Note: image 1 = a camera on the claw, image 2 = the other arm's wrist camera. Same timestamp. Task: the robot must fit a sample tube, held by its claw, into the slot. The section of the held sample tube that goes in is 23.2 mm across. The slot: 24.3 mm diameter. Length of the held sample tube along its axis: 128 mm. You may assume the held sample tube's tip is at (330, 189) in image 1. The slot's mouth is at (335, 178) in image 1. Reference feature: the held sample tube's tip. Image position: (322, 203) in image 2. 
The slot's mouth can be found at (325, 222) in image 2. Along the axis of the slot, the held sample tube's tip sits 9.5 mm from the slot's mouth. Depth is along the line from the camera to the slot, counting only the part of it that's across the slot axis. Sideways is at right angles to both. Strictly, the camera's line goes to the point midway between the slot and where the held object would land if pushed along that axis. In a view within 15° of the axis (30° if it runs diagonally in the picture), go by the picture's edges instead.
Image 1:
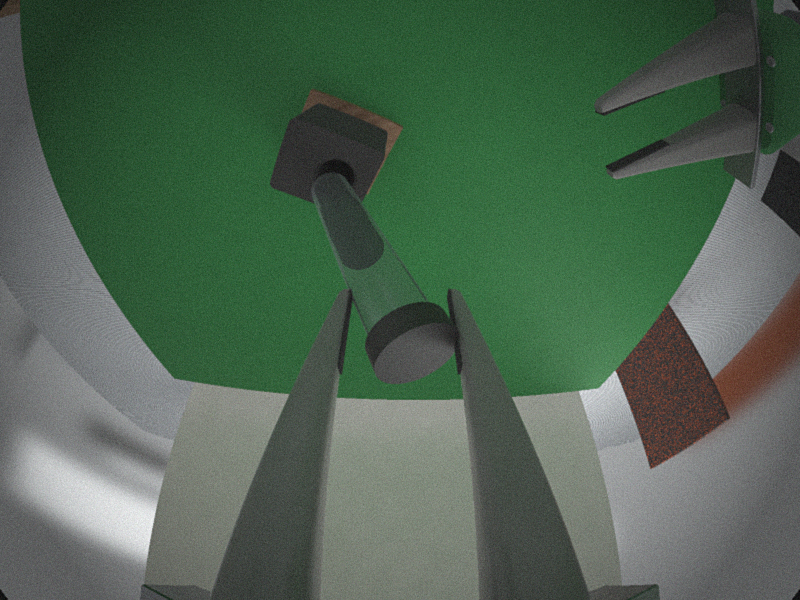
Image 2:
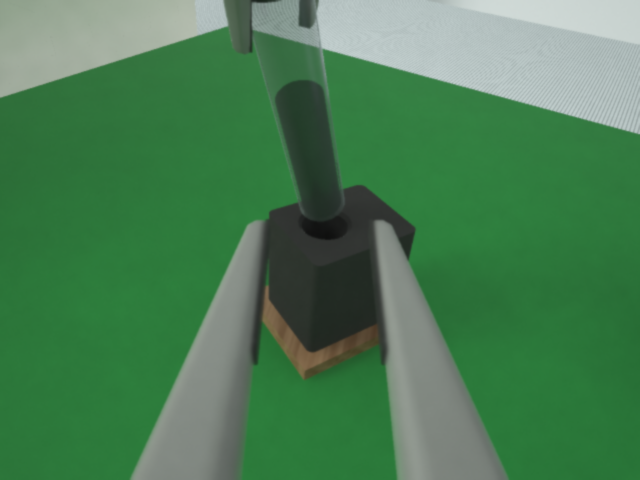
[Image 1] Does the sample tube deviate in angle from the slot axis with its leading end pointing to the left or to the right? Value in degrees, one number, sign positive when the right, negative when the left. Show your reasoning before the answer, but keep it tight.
Leading end at (330, 189)
50 mm back along its center line: (350, 227)
If it were straight, that would be at (310, 232)
The difference has a component of 33.9 px to the right
At about 2.08 px/mm, that's 33.9 / 2.08 = 16.3 mm
Its rear end leans asin(16.3 / 50) = 19° that way, so its leading end points to the left
Answer: -19

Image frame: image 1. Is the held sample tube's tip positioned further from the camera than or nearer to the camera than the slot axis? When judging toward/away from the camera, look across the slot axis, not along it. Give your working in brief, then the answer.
Image 1: leading end at (330, 189), slot at (335, 178)
Image 2: leading end at (322, 203), slot at (325, 222)
Let g be the gap along the axis, d the offset away from image 1's camera, and s the offset to the right in image 1
s ≈ 0.2 mm
In image 1 it looks 7.6 mm out along the axis: 0.41 g + 0.91 d = 7.6
In image 2 it looks 9.6 mm out along the axis: 0.81 g + 0.5 d - 0.33 s = 9.6
Solving: g = 9.4 mm, d = 4.1 mm
Answer: further
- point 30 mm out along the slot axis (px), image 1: (325, 198)
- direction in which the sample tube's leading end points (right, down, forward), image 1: [-0.37, -0.65, 0.66]
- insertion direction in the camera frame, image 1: [0.00, -0.70, 0.71]
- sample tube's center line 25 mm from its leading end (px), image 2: (315, 172)
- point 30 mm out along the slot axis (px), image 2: (329, 172)
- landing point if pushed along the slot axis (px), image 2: (321, 218)
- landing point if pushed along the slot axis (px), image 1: (332, 183)

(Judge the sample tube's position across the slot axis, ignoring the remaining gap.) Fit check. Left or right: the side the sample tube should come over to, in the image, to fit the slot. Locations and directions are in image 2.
Right

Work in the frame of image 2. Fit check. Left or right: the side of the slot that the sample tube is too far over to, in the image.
Left
